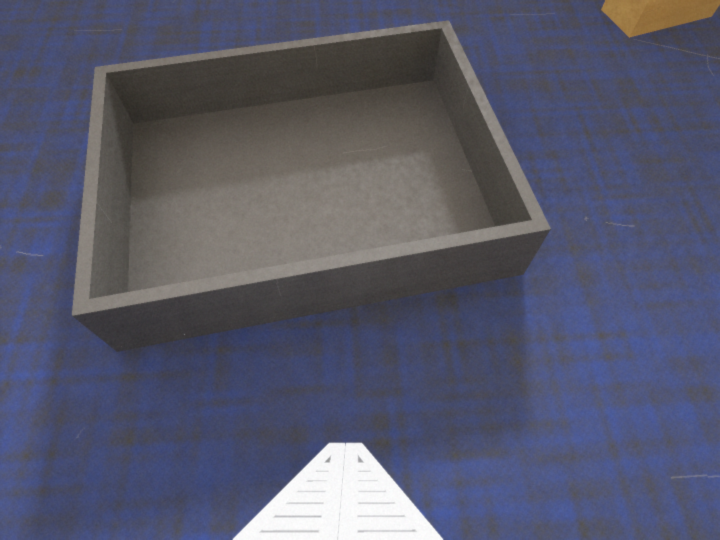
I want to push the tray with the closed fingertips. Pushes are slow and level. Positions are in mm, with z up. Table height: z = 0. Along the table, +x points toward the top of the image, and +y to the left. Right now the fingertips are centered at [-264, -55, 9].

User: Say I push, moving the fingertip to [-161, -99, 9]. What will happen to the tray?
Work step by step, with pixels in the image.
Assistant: The push goes from [345, 459] to [473, 152].
In the image, it goes mostly up.
The center of mass is at [303, 176].
The push's line passes right of the center of mass.
Pushing up, right of the center of mass, turns it counterclockwise.
Answer: It slides, and turns counterclockwise by about 30° (seen from above).

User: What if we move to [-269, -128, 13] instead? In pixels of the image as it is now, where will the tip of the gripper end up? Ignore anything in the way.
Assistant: [648, 478]

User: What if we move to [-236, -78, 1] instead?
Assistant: [425, 362]
